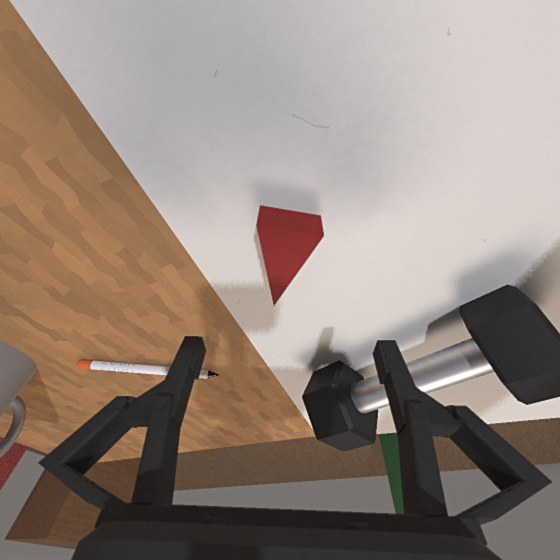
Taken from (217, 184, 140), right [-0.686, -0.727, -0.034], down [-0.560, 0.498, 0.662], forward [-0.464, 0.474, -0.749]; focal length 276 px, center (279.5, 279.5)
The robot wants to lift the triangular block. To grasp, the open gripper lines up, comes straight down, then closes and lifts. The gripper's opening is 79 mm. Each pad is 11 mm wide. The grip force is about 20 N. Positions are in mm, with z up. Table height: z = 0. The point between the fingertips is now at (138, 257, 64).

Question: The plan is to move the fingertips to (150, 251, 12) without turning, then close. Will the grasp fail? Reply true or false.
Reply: false

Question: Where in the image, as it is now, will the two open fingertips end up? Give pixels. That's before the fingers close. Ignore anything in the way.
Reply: (215, 255) and (353, 256)
